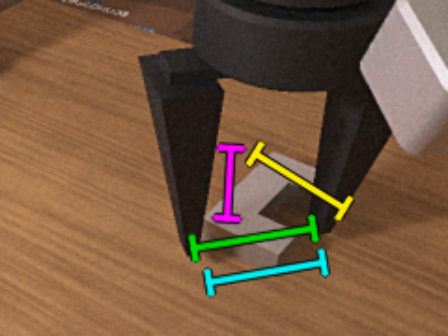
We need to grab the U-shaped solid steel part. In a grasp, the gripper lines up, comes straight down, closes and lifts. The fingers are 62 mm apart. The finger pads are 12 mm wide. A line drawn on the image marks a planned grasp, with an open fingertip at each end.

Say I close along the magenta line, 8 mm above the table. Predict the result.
A finger hits the U-shaped solid steel part on the way in.
